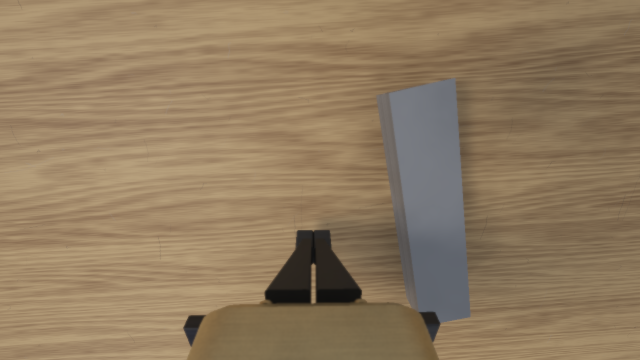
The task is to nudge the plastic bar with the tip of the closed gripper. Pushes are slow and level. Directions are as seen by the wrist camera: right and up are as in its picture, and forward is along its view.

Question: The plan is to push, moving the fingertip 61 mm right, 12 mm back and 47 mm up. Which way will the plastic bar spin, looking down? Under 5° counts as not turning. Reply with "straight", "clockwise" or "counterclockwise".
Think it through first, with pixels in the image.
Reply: The push goes from (313, 238) to (426, 156).
In the image, it goes mostly right.
The center of mass is at (425, 211).
The push's line passes above the center of mass.
Pushing right, above the center of mass, turns it clockwise.
Answer: clockwise
